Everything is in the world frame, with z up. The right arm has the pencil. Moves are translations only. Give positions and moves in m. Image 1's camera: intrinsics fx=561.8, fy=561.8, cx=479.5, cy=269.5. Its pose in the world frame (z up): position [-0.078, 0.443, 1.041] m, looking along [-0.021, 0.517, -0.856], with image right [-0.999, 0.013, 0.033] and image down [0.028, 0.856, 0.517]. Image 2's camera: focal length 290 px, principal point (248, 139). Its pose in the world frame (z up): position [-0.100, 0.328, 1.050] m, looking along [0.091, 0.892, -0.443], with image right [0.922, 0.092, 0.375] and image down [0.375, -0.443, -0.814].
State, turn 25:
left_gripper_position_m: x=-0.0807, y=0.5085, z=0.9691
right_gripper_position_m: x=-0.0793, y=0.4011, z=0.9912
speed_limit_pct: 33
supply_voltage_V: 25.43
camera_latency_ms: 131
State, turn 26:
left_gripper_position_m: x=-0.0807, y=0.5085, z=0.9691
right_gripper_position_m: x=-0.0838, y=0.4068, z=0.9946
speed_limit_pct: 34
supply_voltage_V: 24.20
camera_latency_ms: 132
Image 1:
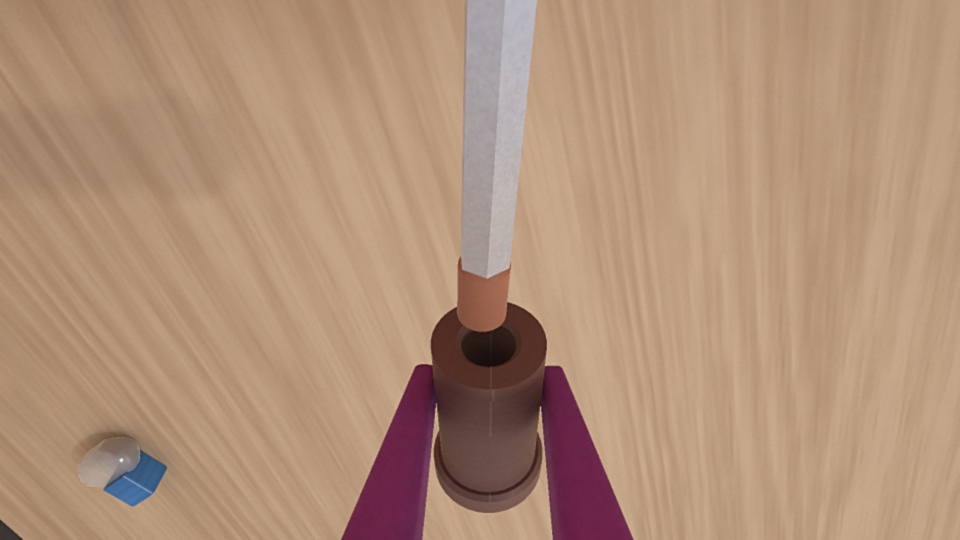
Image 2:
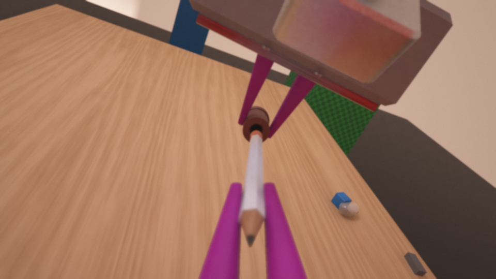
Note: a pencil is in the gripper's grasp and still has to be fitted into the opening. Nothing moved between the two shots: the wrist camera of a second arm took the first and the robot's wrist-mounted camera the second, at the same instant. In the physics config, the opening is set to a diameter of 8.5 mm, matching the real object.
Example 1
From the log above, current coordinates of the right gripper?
x=-0.0838, y=0.4068, z=0.9946
